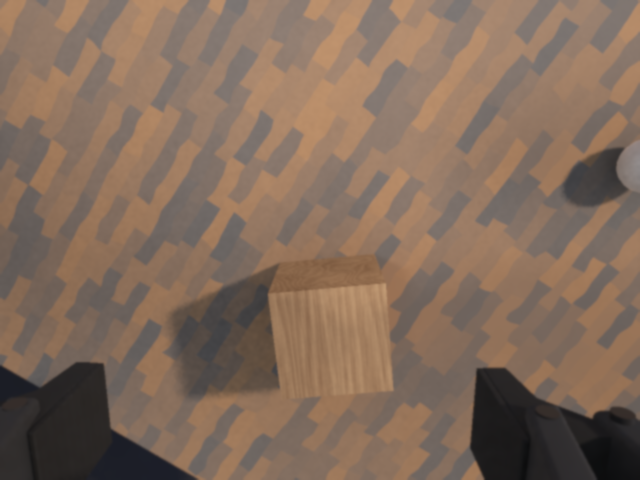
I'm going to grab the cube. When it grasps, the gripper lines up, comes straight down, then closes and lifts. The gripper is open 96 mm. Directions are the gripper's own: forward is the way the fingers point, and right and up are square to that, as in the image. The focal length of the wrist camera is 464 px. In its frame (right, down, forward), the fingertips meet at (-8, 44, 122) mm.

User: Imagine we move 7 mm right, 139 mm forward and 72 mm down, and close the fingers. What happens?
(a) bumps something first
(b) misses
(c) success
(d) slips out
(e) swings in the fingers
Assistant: c

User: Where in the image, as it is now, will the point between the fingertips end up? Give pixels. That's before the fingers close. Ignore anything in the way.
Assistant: (323, 381)

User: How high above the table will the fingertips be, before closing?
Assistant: 39 mm
